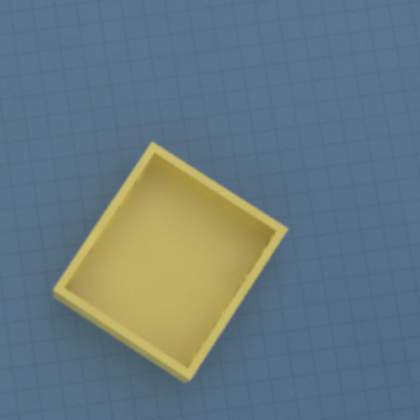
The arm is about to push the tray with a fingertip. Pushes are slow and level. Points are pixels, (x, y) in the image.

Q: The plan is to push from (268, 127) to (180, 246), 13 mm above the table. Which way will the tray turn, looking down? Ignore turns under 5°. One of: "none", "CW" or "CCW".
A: none
